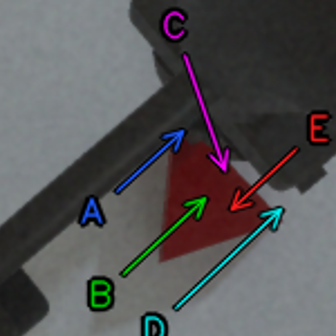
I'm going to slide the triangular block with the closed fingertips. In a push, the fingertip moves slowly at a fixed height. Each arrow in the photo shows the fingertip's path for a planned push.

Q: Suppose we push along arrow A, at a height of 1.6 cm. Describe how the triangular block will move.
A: It slides, and turns clockwise by about 25° (seen from above).
